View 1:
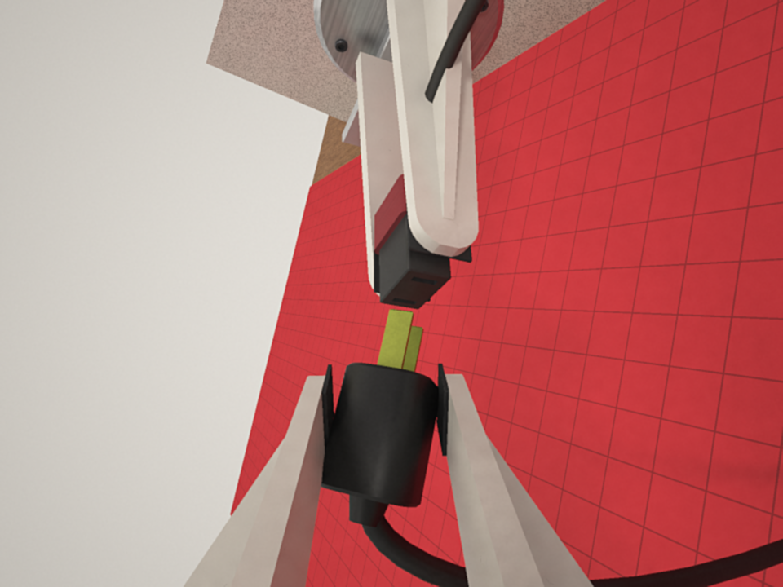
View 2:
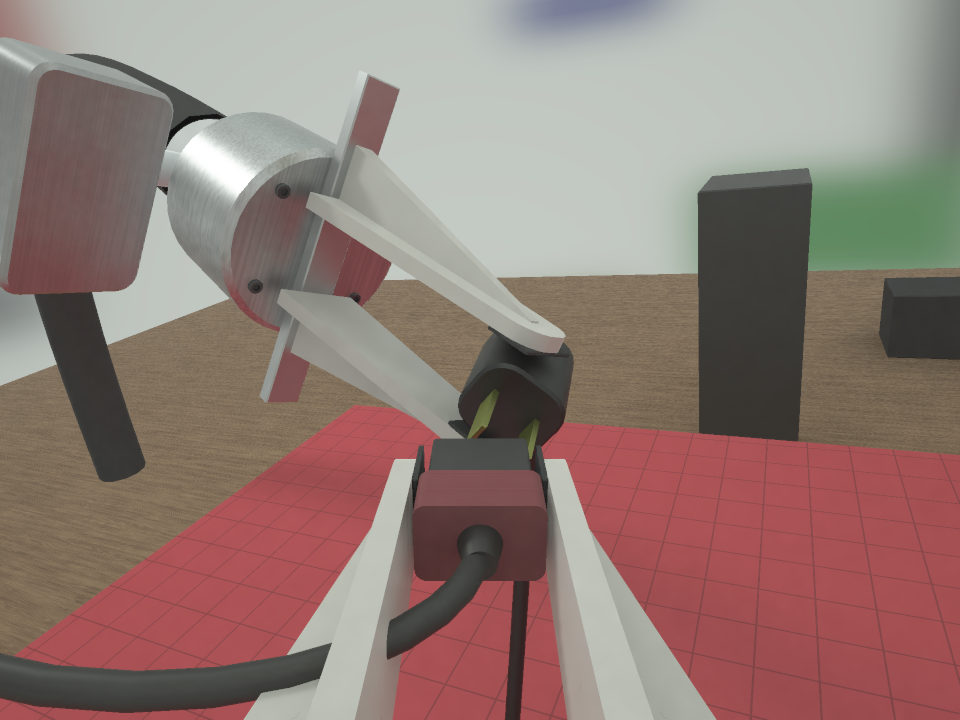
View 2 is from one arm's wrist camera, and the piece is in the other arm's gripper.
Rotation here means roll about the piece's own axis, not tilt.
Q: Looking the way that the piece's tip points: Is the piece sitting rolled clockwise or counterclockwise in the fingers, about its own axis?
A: counterclockwise
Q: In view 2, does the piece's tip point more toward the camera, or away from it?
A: toward
